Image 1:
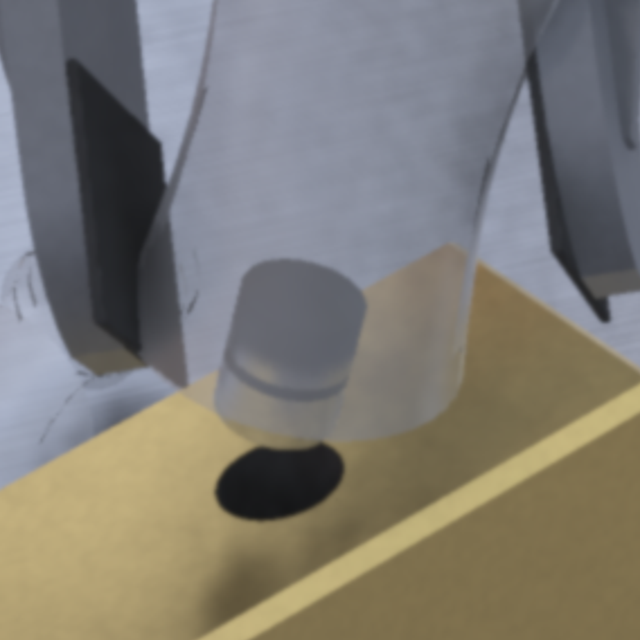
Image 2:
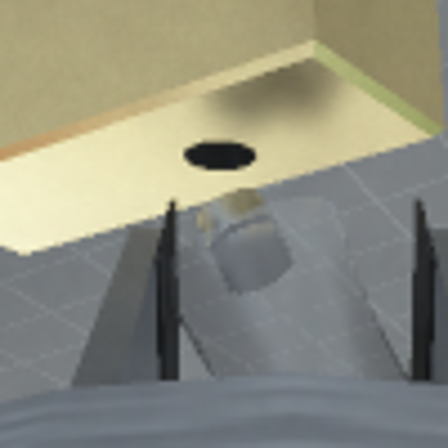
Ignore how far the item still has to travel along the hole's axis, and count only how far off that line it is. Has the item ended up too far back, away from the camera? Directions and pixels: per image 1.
No
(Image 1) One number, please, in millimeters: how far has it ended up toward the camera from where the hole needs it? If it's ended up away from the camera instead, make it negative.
+1.1 mm
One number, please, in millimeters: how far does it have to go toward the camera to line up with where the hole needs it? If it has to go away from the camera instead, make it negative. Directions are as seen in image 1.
-1.1 mm
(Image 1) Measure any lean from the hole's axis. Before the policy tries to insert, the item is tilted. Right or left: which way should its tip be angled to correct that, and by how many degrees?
Right, 24 degrees
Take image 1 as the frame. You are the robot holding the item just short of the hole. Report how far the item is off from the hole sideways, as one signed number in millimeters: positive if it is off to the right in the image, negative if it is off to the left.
+0.7 mm
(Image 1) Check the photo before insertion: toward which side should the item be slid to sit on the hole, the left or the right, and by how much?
The left, 0.7 mm
